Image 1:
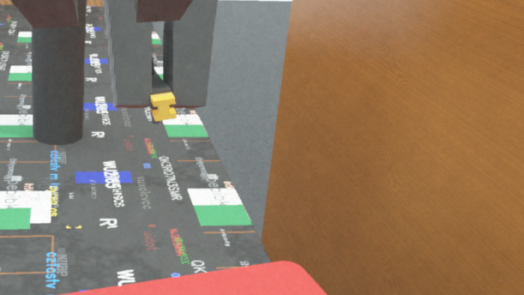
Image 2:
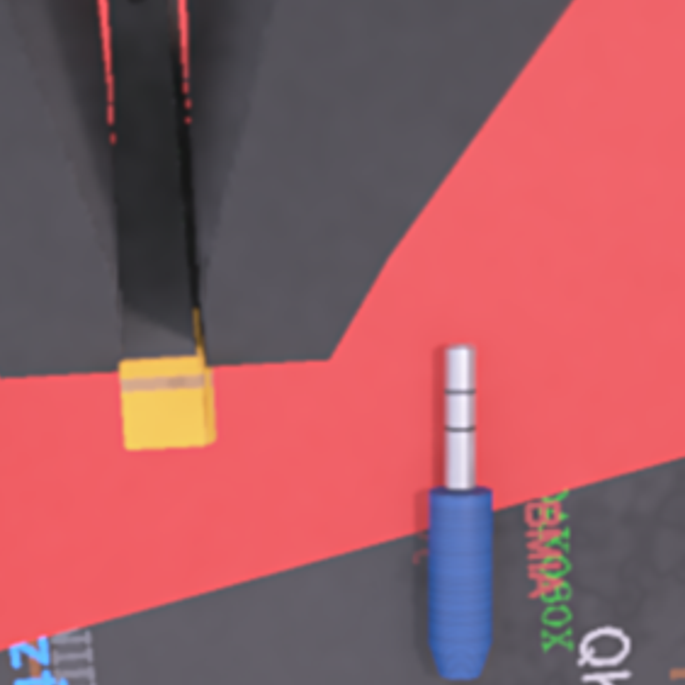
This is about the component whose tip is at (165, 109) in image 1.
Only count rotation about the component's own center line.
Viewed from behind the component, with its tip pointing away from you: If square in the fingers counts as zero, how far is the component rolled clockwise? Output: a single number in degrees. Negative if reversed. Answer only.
9

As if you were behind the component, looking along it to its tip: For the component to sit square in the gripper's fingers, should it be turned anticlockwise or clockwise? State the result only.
Anticlockwise

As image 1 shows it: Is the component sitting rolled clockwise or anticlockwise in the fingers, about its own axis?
Anticlockwise
